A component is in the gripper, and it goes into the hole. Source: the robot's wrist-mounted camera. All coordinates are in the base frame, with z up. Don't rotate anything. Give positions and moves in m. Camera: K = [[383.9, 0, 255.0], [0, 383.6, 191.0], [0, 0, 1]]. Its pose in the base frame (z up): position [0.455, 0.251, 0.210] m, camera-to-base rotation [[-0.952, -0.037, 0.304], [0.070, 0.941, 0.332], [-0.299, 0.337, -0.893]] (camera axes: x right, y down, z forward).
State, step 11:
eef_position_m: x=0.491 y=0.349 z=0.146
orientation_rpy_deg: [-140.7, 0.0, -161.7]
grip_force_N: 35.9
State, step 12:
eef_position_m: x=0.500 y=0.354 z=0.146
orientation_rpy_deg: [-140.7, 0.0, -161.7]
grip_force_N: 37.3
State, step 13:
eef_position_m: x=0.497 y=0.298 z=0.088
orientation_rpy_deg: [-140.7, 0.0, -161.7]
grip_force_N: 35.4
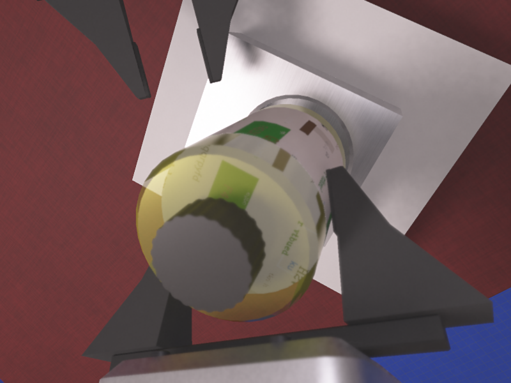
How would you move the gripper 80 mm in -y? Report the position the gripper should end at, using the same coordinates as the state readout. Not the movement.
x=0.497 y=0.218 z=0.088

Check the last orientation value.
[-140.7, 0.0, -161.7]

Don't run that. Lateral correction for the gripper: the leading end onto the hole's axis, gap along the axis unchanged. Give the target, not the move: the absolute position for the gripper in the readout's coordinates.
x=0.497 y=0.298 z=0.088
